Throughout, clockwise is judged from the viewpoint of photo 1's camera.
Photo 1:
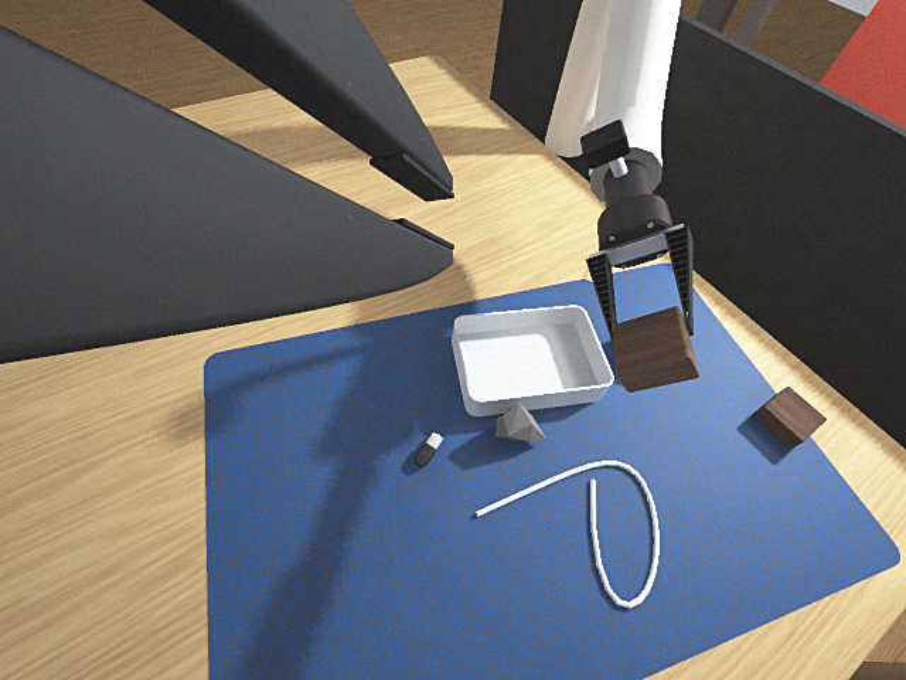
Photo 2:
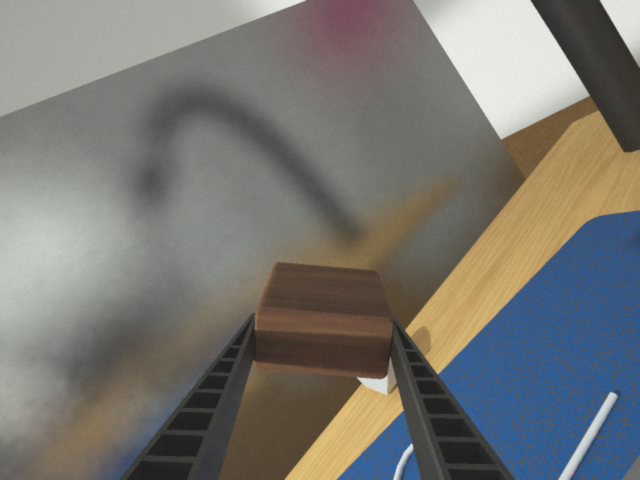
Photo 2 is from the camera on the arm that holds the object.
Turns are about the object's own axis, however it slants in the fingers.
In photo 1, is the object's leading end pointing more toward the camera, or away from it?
toward
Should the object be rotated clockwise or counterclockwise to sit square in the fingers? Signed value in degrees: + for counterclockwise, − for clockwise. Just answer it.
-4.0
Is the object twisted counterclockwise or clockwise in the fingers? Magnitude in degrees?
counterclockwise, 4.0°
